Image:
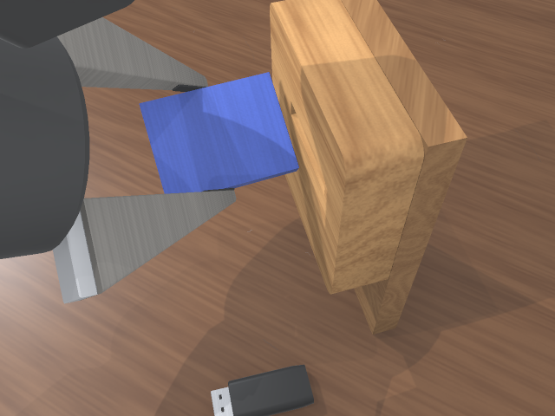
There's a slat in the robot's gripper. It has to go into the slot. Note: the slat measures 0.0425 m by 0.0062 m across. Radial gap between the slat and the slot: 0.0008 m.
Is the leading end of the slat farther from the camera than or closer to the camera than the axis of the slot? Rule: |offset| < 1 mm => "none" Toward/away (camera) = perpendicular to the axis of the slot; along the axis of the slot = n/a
Farther
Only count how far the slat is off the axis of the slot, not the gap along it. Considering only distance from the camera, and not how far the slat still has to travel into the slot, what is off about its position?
It is too far from the camera
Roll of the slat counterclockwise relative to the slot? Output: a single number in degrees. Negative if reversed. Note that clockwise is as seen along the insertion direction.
-27.8
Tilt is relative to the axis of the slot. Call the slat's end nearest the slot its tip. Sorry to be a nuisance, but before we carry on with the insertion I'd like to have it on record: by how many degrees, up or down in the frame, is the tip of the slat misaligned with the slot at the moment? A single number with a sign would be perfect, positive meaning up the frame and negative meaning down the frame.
+2.2°
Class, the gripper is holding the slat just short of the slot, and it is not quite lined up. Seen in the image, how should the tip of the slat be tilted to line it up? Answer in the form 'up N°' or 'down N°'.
down 2.2°
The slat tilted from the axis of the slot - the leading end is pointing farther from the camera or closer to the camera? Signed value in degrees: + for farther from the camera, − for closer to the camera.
1.8
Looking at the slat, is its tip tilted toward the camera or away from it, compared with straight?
away
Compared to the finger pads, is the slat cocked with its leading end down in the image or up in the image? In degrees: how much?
2.6° up
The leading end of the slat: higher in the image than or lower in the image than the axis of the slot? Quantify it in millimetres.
11.6 mm higher
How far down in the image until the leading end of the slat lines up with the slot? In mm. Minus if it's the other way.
11.6
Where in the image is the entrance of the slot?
(306, 145)
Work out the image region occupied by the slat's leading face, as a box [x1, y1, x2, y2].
[267, 71, 299, 171]
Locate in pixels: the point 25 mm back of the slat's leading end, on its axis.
(225, 136)
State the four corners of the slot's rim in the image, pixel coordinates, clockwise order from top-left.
(290, 100), (325, 182), (324, 195), (291, 114)
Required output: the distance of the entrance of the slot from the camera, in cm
21.6 cm
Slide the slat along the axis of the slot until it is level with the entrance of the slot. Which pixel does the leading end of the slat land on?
(292, 119)
